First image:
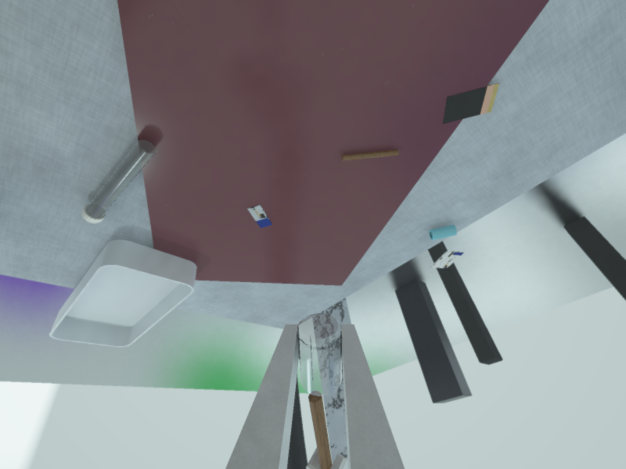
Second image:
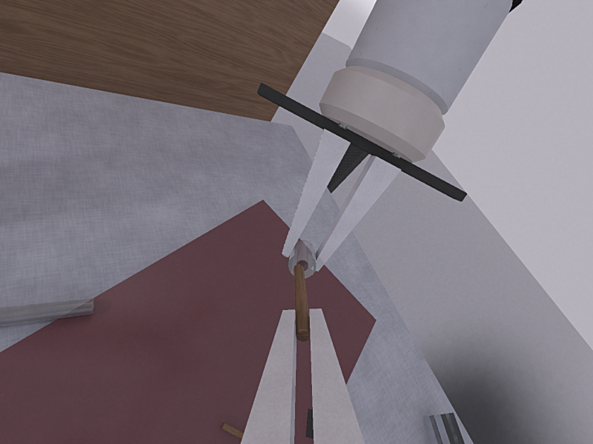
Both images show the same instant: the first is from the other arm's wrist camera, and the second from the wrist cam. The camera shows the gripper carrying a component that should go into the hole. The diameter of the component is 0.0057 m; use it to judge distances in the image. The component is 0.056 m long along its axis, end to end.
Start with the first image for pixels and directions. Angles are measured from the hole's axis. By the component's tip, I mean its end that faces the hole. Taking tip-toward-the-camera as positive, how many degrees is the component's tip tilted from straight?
2 degrees
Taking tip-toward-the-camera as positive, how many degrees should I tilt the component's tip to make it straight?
-2 degrees
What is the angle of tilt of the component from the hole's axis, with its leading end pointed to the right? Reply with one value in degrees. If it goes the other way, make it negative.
-5
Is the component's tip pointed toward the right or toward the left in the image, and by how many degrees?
Toward the left, 5°
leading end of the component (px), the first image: (315, 396)
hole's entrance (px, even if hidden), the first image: (321, 378)
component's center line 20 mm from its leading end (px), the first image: (320, 427)
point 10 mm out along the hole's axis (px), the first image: (321, 396)
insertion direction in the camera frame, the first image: [-0.04, -0.93, -0.37]
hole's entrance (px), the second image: (302, 265)
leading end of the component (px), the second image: (298, 268)
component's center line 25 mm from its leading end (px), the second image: (300, 292)
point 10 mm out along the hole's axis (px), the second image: (302, 272)
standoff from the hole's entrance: 8.9 mm
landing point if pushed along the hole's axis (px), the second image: (299, 262)
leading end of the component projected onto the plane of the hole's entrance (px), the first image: (314, 380)
